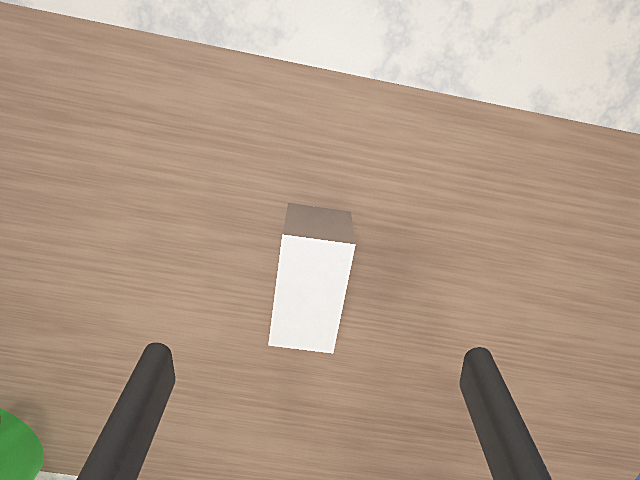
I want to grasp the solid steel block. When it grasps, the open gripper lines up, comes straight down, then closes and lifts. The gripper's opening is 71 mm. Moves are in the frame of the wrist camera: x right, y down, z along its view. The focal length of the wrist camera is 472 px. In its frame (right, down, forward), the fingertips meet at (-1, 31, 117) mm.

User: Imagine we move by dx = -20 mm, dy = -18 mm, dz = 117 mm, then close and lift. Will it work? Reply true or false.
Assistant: true
